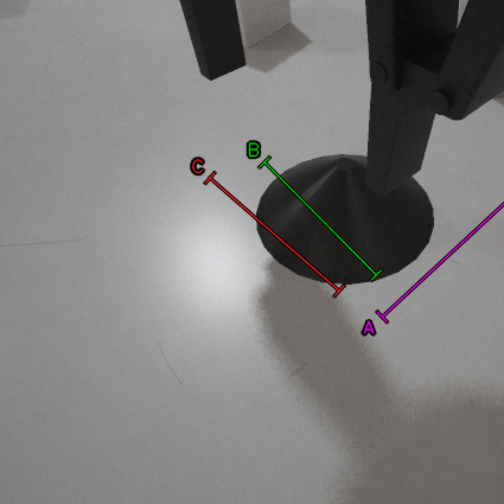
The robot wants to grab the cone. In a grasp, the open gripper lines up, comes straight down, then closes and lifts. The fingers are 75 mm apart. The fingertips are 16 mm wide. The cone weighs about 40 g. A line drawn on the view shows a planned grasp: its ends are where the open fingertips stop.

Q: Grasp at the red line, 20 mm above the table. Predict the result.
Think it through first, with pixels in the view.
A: Open fingertips: [209, 177] and [339, 290]
Way in: clear.
Between the pads: nothing. They close 14 mm short of it.
Answer: The fingers miss it, and close on air.
